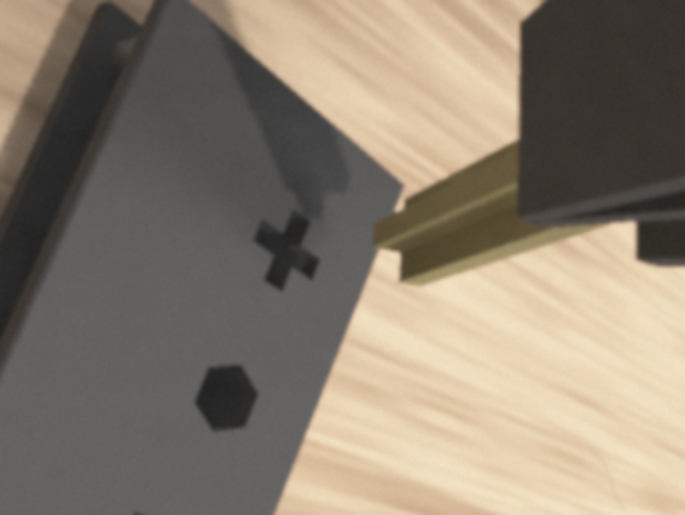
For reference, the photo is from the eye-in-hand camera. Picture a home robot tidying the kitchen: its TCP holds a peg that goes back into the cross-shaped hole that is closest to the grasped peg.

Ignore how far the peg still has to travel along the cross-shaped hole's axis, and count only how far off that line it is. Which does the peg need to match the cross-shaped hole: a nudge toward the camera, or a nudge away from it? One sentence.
It needs a nudge toward the camera.

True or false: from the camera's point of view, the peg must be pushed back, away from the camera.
False

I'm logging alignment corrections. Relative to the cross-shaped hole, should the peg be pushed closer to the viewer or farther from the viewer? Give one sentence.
It should be pushed closer to the viewer.

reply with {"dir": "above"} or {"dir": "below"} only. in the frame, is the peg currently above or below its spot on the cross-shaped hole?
{"dir": "above"}

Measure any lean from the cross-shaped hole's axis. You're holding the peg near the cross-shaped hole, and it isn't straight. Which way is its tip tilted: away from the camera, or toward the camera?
away

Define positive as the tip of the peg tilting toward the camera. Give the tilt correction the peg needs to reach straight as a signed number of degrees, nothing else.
20

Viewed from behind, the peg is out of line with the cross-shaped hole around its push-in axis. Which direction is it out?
Counterclockwise

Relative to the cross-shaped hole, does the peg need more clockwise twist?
Yes.

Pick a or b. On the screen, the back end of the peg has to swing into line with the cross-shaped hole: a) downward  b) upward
a

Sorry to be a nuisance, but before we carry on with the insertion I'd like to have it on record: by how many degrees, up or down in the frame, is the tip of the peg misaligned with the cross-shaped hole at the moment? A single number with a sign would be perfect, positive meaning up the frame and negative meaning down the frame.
-9°

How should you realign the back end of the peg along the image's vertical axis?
Tilt it down
